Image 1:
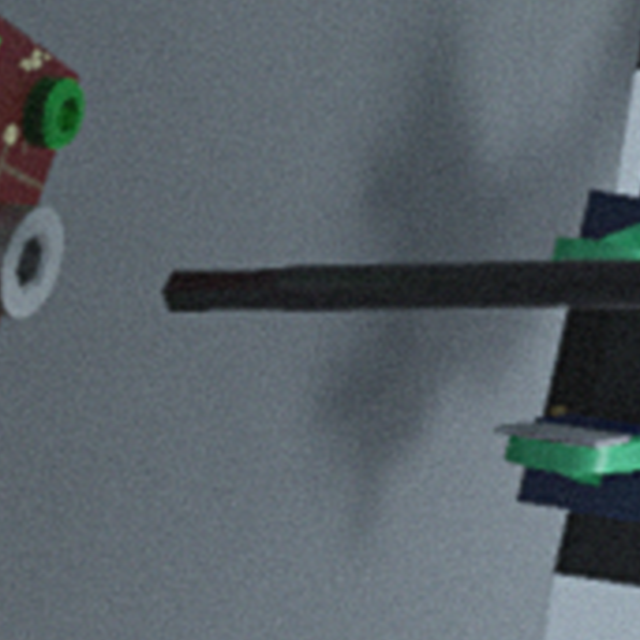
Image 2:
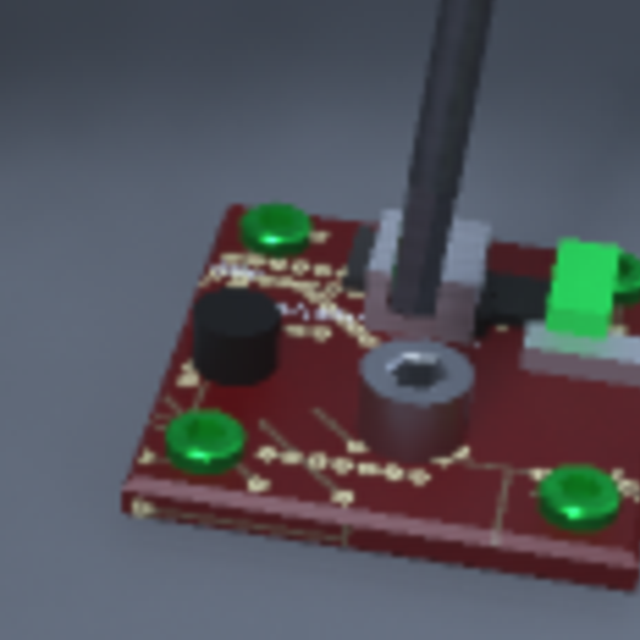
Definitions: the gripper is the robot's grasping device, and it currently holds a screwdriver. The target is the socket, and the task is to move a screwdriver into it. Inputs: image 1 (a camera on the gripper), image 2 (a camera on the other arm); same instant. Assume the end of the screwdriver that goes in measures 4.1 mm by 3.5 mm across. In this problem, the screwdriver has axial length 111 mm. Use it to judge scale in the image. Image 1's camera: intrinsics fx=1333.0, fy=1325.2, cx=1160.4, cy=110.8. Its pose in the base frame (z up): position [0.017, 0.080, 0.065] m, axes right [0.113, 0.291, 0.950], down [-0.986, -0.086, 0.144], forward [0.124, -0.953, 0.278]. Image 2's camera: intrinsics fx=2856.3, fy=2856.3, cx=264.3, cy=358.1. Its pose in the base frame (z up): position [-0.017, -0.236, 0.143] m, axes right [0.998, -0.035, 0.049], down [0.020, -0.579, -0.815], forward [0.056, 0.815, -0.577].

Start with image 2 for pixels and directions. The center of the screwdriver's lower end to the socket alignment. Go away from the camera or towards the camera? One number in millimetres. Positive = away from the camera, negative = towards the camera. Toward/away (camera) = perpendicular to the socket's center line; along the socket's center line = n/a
5
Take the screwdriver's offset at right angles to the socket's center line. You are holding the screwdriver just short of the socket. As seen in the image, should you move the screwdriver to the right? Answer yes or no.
Yes
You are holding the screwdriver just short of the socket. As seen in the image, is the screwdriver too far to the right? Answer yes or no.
No
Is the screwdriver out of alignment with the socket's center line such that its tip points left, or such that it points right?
left
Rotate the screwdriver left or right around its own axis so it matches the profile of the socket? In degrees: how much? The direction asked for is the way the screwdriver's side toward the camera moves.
Unclear from this view: somewhere between 11° left and 24° right. I'd look again from closer, or from another side.
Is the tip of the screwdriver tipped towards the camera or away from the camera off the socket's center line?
towards
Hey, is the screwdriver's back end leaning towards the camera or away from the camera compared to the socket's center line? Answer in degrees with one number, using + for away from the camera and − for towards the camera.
21
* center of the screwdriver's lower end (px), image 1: [176, 291]
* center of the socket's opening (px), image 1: [33, 262]
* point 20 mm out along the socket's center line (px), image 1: [311, 288]
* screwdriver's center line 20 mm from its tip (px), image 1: [402, 286]
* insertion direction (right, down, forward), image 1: [-0.95, -0.14, -0.28]
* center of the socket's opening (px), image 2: [417, 370]
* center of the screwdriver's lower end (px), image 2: [409, 312]
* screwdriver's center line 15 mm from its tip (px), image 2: [444, 123]
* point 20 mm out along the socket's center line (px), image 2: [437, 157]
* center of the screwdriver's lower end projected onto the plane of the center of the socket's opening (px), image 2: [401, 403]
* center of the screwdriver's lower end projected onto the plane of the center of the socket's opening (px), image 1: [57, 280]
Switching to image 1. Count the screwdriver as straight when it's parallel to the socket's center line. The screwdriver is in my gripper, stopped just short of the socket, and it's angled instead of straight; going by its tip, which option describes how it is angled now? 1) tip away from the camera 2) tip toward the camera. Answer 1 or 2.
1
